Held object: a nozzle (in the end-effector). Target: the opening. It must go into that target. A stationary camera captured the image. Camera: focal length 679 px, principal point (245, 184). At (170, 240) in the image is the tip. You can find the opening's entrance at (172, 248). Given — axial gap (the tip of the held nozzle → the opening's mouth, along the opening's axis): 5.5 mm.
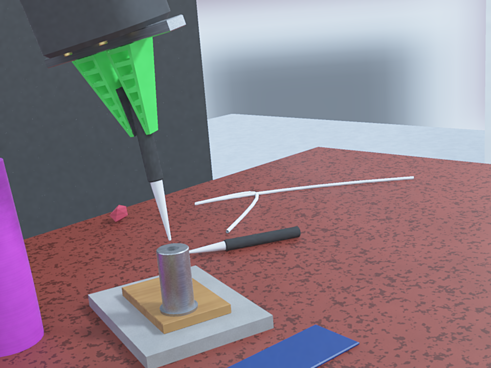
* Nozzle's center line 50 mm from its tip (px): (151, 161)
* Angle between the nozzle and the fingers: 12°
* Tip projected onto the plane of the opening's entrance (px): (170, 248)
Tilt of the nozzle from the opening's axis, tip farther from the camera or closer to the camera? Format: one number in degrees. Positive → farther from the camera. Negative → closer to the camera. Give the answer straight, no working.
-8
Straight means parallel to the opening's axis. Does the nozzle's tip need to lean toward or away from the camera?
It needs to lean away from the camera.
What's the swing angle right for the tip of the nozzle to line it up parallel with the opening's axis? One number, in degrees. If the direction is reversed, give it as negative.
-7
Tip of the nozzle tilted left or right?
Right
